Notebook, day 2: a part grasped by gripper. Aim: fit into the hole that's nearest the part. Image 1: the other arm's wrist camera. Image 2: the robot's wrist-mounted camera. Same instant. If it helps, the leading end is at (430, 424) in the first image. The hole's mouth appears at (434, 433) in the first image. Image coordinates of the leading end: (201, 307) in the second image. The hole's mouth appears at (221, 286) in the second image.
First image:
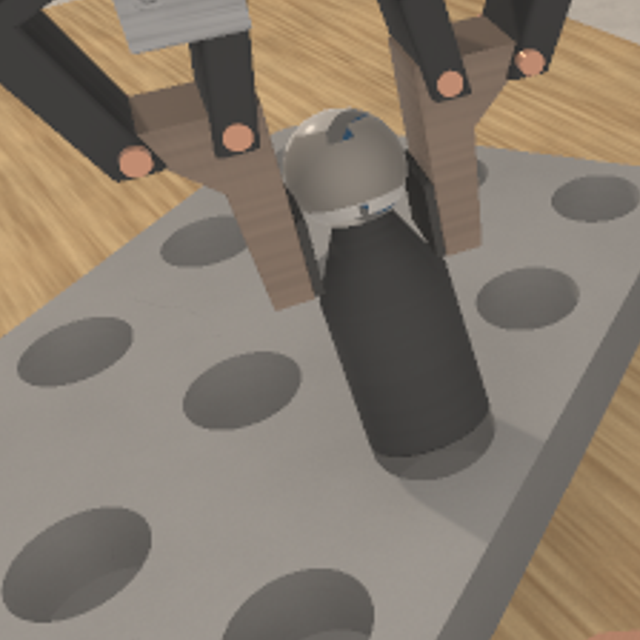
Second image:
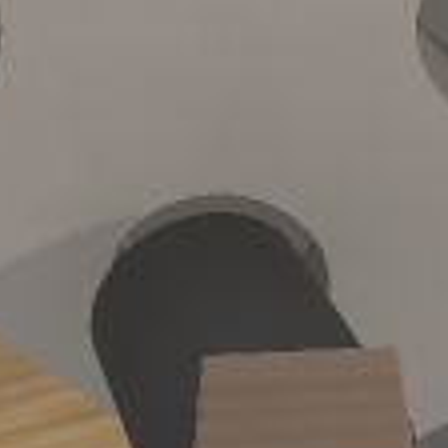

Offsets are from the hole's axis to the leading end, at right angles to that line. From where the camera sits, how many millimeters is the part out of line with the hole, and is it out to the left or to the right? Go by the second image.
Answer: 2.1 mm, to the left
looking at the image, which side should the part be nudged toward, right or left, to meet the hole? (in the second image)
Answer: right
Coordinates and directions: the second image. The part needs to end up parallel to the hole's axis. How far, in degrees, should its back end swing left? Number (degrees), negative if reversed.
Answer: 18
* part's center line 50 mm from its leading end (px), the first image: (354, 193)
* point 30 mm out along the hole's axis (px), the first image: (409, 320)
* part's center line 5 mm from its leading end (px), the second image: (213, 330)
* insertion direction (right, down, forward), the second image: [-0.13, -0.50, 0.85]
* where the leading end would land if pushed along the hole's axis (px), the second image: (203, 282)
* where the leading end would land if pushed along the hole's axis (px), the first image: (434, 440)
